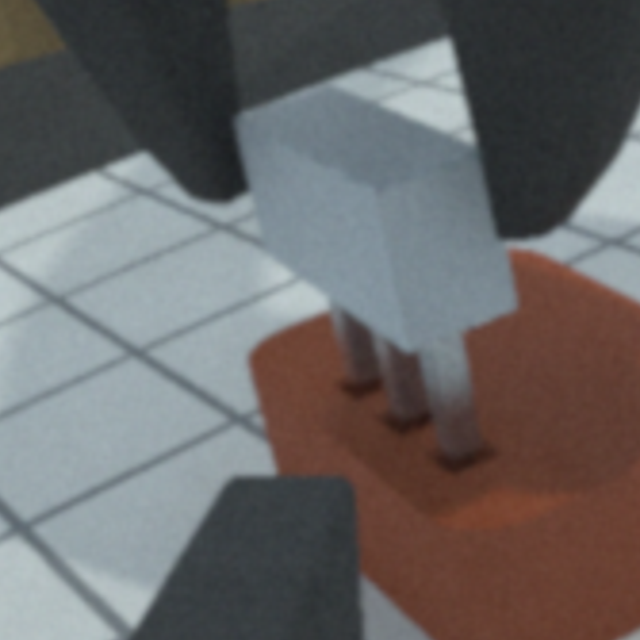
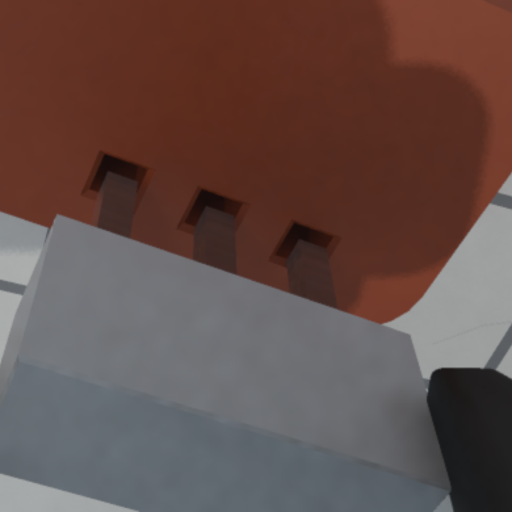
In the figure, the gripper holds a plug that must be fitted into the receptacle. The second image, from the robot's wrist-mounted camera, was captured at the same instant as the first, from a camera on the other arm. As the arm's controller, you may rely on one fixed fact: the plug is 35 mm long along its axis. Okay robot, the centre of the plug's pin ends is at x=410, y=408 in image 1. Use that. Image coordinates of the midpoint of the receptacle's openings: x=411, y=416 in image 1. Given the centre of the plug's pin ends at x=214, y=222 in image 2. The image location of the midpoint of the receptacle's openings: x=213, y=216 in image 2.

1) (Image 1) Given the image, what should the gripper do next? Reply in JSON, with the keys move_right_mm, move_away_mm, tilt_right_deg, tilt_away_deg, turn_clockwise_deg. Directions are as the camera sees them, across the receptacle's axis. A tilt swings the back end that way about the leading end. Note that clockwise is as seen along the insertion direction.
{"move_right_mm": 0.0, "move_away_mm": 0.1, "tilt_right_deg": 0, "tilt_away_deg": 0, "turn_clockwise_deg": 0}
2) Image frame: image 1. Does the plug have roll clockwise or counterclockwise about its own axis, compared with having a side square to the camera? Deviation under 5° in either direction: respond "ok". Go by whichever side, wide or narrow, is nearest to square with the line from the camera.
counterclockwise
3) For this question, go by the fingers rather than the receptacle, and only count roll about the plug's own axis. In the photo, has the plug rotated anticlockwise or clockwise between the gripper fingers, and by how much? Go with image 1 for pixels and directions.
It has rotated 24° clockwise between the fingers.
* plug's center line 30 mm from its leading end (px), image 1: x=359, y=170
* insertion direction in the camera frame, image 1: [0.13, 0.84, 0.52]
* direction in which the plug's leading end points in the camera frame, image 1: [0.14, 0.84, 0.53]
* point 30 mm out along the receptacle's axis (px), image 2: x=213, y=420
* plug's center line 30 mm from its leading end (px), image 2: x=214, y=432
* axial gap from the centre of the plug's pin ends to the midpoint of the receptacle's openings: 1.1 mm
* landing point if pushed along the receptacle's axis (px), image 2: x=214, y=217
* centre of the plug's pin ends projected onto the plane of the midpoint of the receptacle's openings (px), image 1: x=411, y=416
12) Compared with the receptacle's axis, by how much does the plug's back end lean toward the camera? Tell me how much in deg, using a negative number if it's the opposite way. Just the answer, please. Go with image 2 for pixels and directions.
0
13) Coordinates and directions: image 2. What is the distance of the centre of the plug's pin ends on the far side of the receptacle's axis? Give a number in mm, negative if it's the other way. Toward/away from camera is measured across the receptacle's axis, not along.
0.1
